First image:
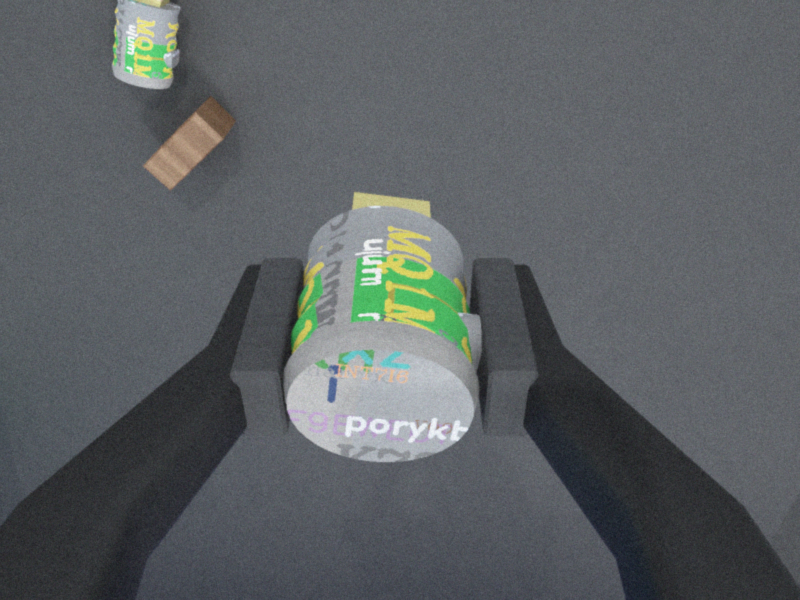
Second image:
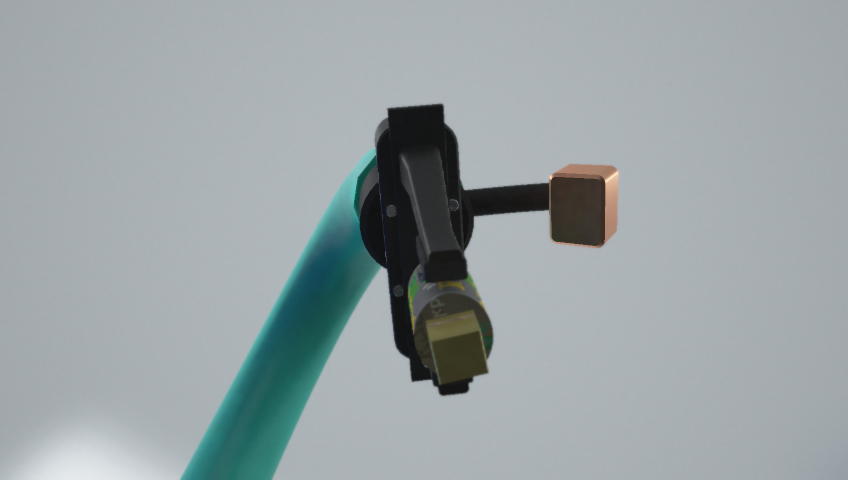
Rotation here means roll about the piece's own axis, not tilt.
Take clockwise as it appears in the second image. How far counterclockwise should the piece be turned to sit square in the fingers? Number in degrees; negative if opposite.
-8
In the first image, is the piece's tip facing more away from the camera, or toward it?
away
